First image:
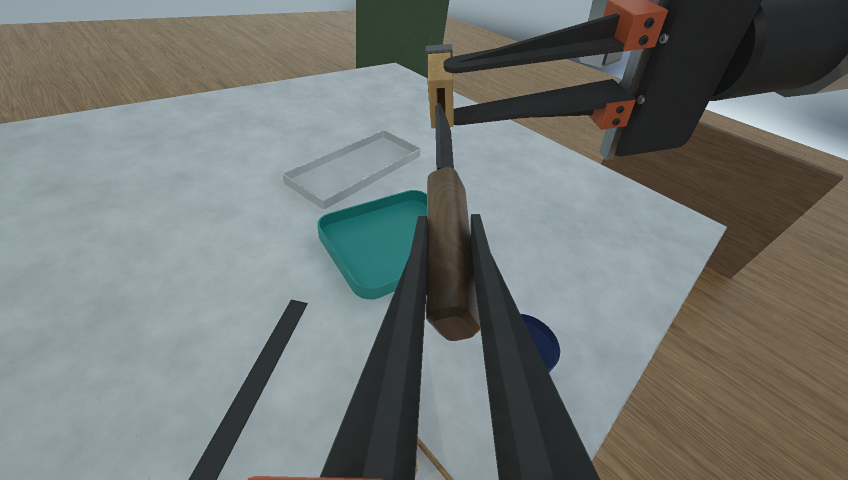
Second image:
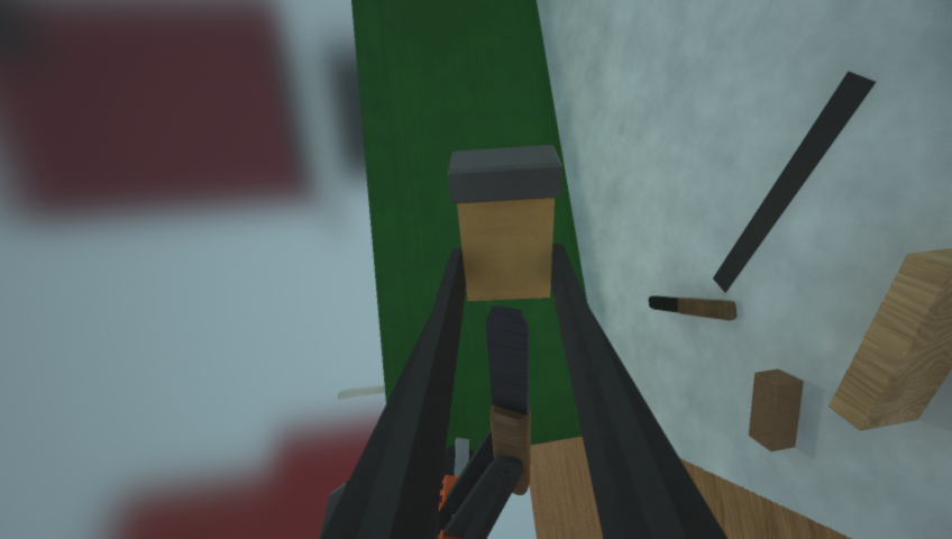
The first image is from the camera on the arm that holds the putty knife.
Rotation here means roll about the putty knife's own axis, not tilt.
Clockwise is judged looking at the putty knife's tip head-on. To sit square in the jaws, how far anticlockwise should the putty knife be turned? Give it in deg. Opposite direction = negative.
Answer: +21
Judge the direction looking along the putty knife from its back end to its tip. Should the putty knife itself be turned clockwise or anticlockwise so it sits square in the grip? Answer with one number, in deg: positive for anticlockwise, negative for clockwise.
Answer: -21
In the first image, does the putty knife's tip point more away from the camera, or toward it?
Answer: away
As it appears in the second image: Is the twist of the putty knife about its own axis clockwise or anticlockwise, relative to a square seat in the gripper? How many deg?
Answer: 21° clockwise
